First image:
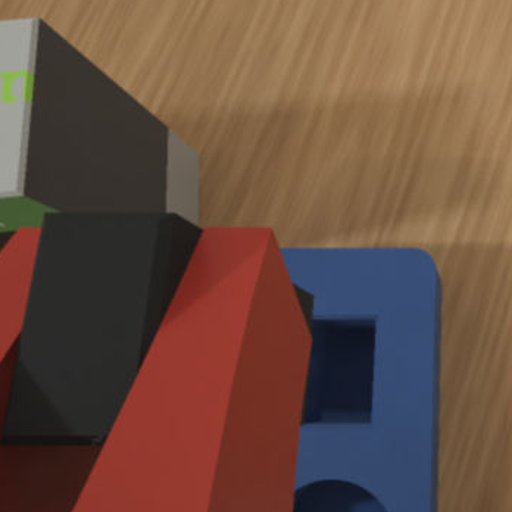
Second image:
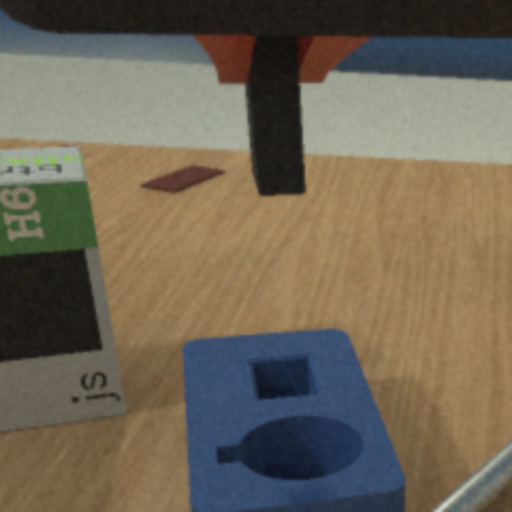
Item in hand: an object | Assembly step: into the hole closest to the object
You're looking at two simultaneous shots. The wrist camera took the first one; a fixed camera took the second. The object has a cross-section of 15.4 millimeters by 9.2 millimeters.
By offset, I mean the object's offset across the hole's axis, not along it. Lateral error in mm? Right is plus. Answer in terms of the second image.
2 mm
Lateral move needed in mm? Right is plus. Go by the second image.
-2 mm
